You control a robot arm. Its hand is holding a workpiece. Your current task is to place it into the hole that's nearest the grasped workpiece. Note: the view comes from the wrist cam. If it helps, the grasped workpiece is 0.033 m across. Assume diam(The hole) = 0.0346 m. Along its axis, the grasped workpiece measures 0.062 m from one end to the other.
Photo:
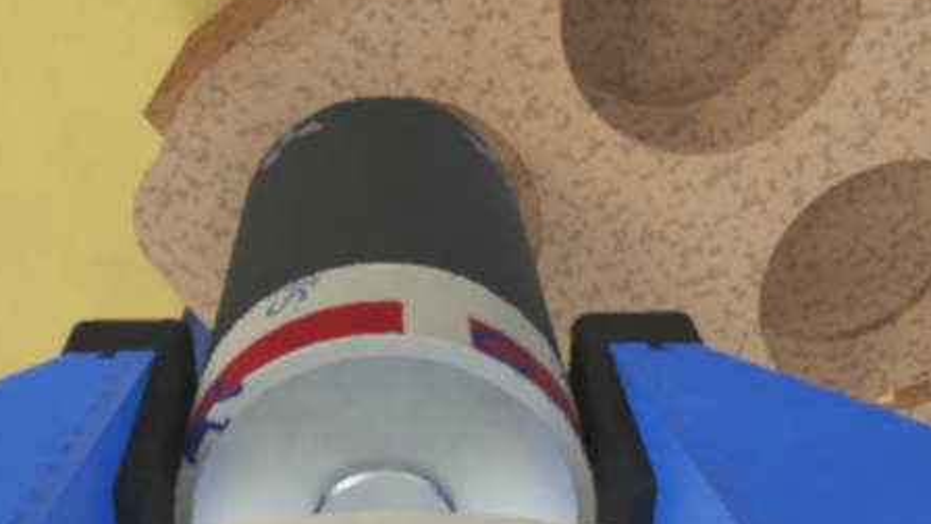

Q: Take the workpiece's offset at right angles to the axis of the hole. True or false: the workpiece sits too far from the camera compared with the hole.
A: False
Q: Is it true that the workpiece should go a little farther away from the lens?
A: Yes
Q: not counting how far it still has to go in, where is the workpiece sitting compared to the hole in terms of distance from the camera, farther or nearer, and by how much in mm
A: nearer, 2 mm
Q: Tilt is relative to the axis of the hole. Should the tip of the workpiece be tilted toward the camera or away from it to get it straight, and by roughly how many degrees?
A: Away from the camera, 1.9°
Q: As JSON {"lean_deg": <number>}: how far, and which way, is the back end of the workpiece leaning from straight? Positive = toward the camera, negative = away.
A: {"lean_deg": -1.9}
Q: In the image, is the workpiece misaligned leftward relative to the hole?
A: Yes
